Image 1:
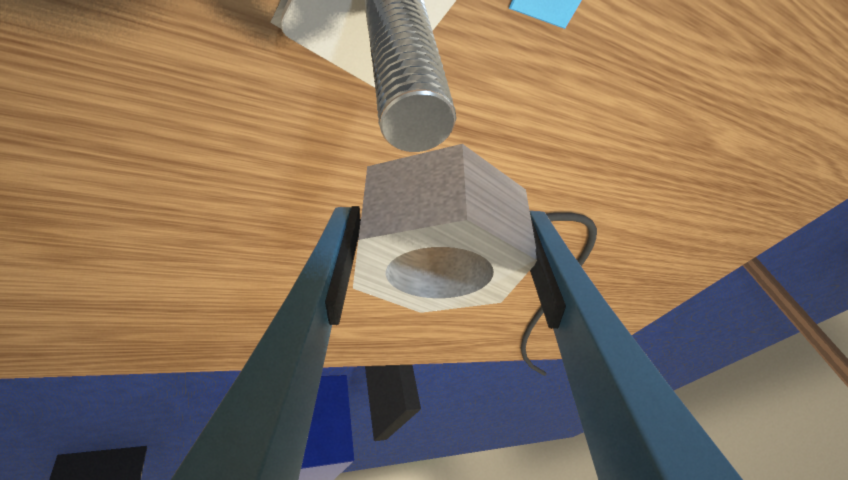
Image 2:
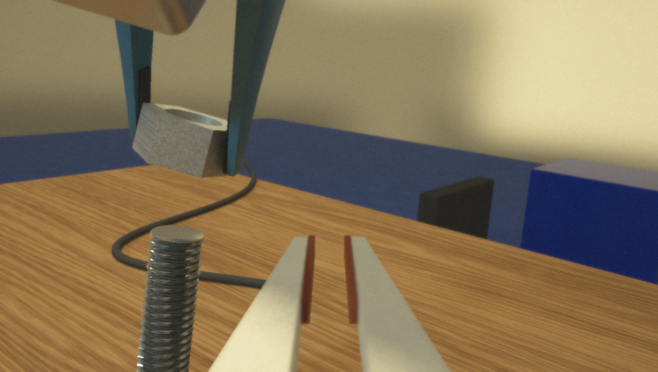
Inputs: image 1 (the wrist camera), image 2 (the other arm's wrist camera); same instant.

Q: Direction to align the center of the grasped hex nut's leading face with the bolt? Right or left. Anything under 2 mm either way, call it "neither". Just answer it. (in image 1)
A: neither
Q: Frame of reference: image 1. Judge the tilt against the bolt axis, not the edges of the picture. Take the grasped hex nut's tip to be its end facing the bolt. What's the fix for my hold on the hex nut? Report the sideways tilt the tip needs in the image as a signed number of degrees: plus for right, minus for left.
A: -8°
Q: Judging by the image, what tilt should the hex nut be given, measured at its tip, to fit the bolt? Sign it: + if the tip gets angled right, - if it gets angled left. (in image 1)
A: -8°
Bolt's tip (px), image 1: (418, 125)
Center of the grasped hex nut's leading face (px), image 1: (438, 205)
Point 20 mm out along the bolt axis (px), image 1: (430, 184)
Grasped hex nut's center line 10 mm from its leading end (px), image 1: (438, 244)
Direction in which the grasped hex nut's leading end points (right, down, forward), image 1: [0.01, -0.84, 0.55]
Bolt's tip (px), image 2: (177, 231)
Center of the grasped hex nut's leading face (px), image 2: (182, 162)
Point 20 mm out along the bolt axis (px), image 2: (183, 179)
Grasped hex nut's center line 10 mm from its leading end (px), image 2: (189, 135)
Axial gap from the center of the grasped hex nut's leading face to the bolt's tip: 26.1 mm
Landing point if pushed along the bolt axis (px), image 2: (175, 231)
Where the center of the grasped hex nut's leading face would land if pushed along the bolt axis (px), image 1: (421, 125)
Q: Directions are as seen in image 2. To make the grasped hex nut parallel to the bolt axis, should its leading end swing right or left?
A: Right
